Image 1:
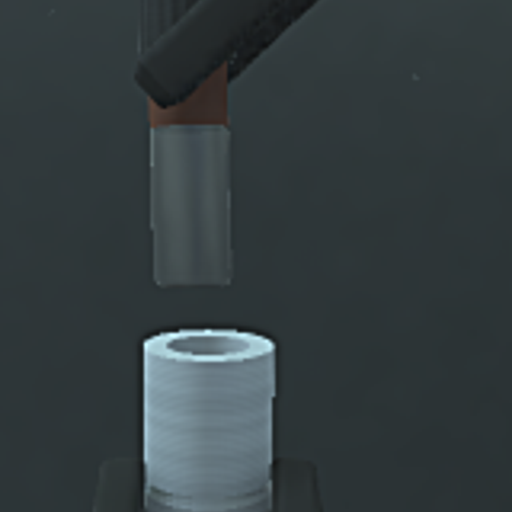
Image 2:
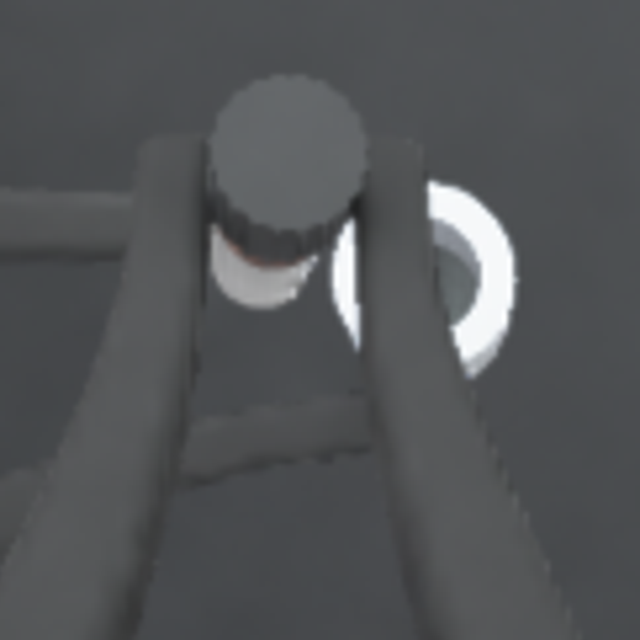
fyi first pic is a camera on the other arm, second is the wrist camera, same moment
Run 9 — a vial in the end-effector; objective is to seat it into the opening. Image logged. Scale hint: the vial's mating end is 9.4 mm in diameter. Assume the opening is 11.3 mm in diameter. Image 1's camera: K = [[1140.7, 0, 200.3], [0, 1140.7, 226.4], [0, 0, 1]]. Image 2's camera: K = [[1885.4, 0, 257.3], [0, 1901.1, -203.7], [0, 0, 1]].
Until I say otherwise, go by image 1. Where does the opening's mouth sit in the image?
(208, 344)

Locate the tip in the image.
(193, 285)

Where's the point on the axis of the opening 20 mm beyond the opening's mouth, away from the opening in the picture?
(208, 197)

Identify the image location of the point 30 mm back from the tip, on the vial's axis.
(186, 38)

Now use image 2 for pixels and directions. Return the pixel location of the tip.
(261, 257)

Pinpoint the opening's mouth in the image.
(423, 274)

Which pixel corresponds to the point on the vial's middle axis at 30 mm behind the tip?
(281, 180)

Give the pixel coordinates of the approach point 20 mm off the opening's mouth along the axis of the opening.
(420, 241)

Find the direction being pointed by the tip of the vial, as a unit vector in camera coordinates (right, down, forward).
[-0.05, 0.42, 0.91]

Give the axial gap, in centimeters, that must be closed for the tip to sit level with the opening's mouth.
1.09 cm

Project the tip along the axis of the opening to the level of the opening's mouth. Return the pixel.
(271, 274)

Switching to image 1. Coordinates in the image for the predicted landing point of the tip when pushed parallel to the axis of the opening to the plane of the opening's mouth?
(193, 373)

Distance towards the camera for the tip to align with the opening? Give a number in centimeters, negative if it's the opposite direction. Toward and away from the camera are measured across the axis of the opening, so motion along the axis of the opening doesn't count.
-1.47

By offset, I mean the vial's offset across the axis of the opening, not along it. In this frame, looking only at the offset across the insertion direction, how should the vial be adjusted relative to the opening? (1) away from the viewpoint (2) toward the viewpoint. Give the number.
1

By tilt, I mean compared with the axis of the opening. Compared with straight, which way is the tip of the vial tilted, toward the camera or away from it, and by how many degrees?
Toward the camera, 8.7°

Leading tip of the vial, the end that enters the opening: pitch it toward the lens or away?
Away

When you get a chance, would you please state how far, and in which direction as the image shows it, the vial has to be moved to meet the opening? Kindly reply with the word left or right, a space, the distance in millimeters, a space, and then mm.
right 2.0 mm

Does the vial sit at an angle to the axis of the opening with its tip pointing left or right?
right
